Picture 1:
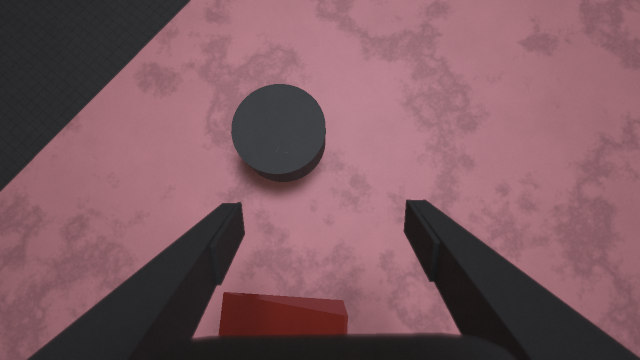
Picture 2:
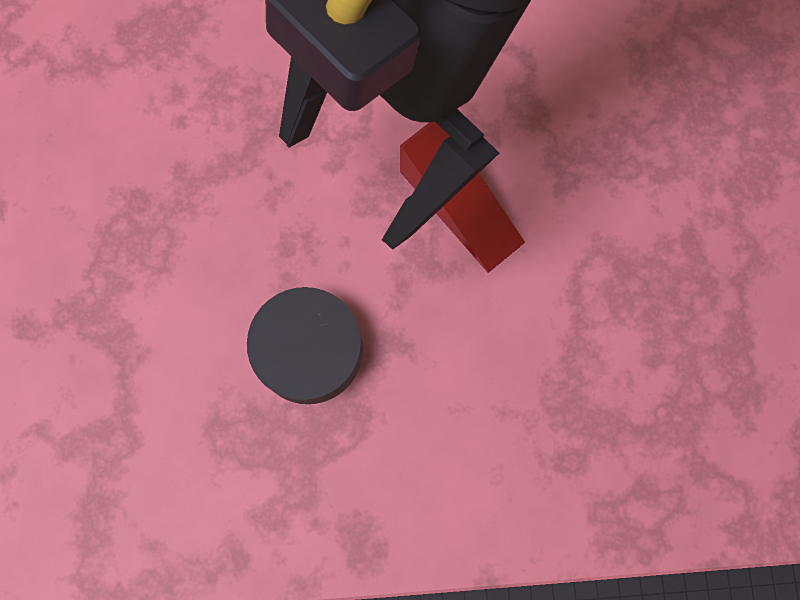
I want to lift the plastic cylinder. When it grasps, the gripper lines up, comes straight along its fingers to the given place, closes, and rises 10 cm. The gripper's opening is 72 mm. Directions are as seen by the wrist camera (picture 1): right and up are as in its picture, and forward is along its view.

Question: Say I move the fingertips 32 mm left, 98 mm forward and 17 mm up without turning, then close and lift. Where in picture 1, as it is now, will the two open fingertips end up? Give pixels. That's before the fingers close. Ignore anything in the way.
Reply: [233, 180] and [327, 179]

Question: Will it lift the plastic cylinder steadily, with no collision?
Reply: No.

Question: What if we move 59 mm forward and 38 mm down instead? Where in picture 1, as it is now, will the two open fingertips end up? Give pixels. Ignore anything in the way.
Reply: [266, 266] and [379, 264]

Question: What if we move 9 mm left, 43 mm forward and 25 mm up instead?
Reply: [245, 165] and [368, 163]

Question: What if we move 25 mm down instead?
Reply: [243, 274] and [404, 272]

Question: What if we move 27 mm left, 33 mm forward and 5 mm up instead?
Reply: [210, 201] and [340, 198]
